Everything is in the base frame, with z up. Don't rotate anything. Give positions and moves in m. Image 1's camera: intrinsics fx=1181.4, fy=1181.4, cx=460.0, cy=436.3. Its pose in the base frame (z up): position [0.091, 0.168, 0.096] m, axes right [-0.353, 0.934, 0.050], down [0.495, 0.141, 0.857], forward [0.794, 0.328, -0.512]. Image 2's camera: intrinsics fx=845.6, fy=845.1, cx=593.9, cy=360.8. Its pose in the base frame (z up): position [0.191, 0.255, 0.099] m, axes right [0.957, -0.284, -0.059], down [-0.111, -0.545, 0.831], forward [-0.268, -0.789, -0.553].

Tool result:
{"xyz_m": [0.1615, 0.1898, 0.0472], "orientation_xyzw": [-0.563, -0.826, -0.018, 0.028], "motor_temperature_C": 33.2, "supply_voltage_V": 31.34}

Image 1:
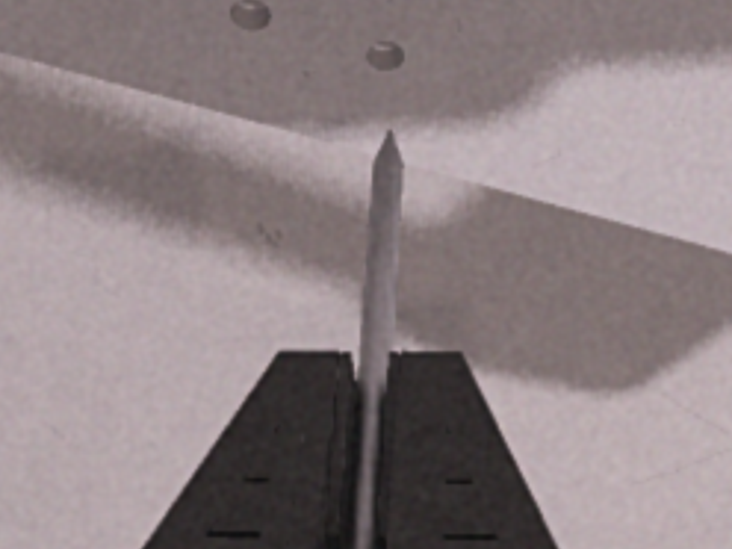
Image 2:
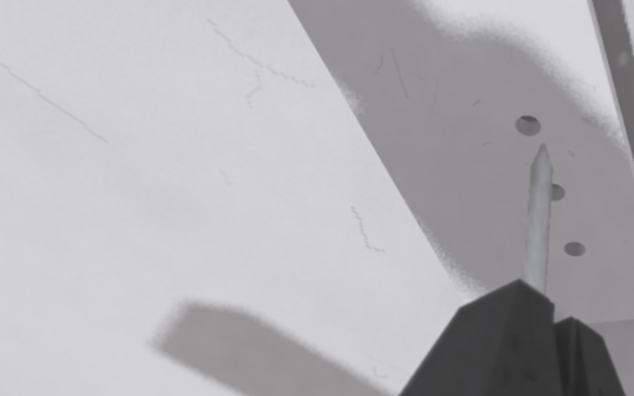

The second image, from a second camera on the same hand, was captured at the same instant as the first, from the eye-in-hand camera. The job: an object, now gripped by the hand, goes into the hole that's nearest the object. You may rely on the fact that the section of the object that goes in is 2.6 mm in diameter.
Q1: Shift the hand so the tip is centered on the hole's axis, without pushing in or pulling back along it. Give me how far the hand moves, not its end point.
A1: [-0.0030, -0.0013, 0.0000]
